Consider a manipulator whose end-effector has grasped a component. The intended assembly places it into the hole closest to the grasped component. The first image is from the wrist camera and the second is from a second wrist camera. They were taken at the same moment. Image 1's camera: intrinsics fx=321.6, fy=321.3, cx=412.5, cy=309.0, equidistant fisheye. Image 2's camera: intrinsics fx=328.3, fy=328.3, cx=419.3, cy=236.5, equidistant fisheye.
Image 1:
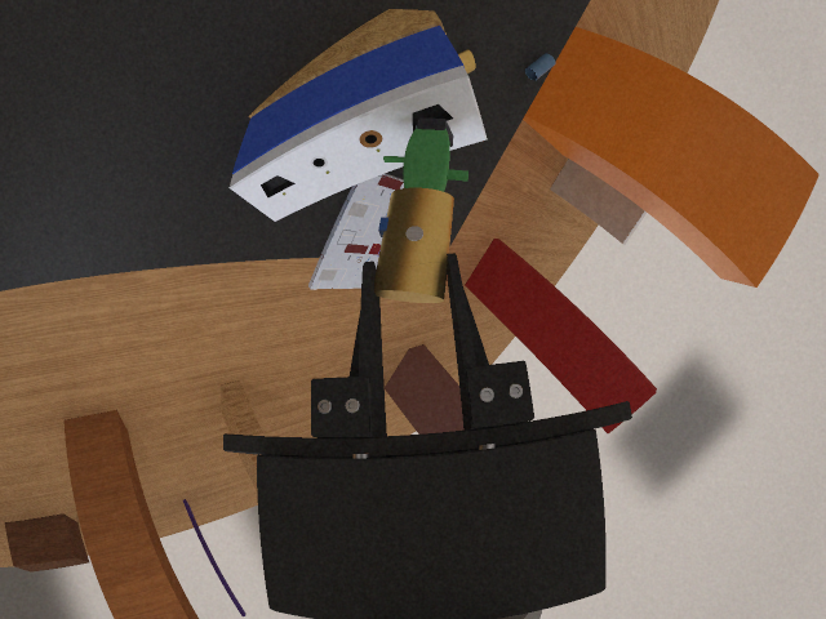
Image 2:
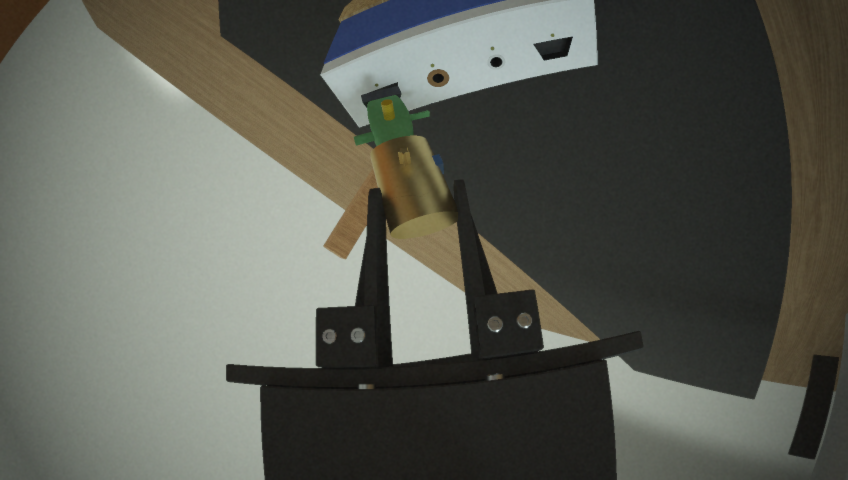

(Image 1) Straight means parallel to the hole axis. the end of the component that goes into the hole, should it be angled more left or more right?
left
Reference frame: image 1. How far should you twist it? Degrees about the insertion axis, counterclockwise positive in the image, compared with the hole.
+17
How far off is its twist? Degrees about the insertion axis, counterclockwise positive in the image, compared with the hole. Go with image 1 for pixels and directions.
-17
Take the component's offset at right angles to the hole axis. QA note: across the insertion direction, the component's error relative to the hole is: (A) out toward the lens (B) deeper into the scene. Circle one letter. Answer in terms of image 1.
B
